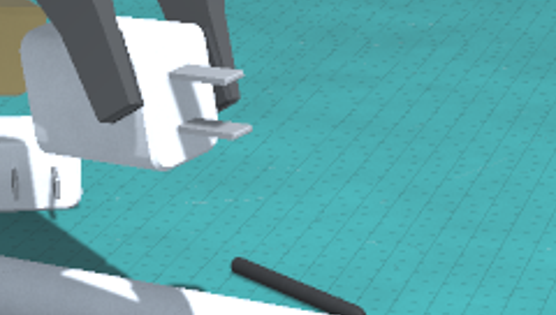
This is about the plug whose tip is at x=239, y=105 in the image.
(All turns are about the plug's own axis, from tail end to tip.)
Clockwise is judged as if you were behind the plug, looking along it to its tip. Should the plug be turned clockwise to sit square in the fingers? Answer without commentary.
no

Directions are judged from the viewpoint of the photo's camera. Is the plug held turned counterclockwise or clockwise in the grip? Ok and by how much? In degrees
counterclockwise, 16°

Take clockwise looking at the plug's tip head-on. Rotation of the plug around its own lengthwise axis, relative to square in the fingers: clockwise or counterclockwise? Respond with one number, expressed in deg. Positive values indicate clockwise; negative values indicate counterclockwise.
-16

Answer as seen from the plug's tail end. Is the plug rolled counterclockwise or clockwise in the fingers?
clockwise

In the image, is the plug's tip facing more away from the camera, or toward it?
toward
